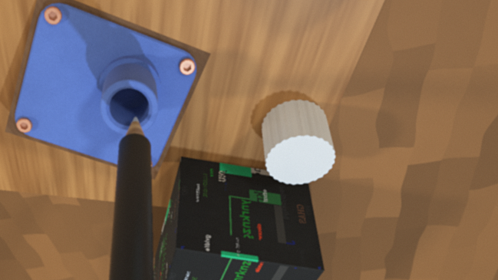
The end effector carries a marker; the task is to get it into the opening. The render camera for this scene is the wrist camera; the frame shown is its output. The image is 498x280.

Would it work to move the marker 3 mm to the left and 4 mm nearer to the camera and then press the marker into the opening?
Not yet. Tilt the marker's tail end 7 degrees nearer to the camera, pivoting on its leading end. Then make that move, and slide it straight in.
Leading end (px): (135, 118)
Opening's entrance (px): (129, 108)
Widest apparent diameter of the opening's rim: 40 px
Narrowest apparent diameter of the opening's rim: 38 px
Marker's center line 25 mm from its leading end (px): (134, 153)
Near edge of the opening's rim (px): (129, 89)
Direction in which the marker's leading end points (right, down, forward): [-0.02, -0.64, 0.77]
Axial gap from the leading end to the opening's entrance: 0 mm
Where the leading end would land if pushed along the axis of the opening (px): (135, 118)
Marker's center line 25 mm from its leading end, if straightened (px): (135, 145)
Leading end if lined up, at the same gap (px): (129, 109)
